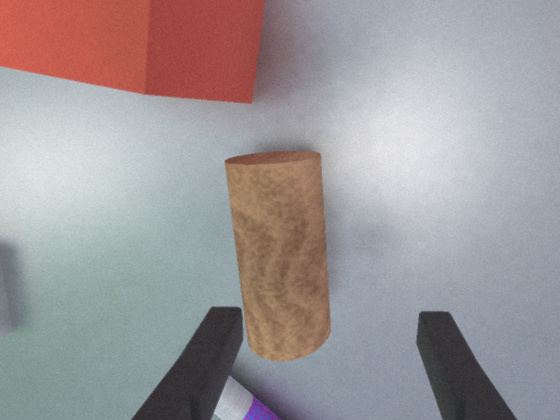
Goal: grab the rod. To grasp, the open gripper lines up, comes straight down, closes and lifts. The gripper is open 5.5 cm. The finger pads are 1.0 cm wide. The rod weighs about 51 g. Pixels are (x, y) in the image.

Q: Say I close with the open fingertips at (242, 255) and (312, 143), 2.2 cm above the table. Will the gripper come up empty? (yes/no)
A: yes
